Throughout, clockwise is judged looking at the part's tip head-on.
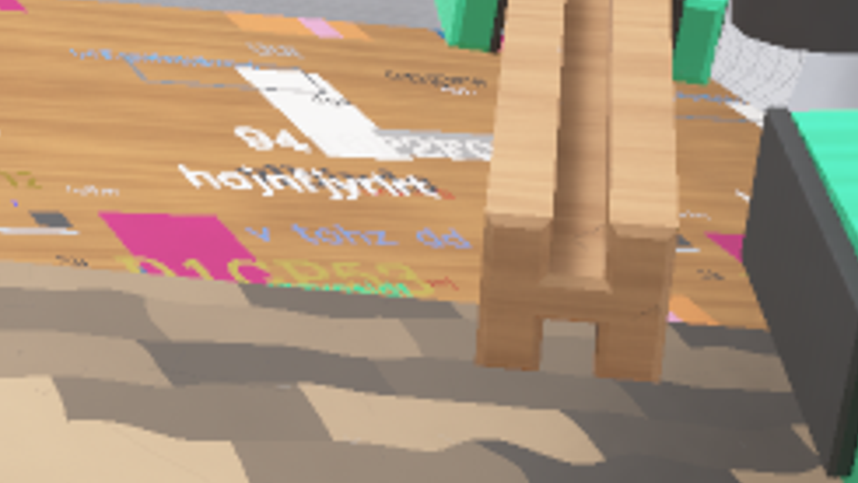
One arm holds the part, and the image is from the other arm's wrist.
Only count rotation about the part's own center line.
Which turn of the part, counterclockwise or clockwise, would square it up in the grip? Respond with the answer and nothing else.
clockwise
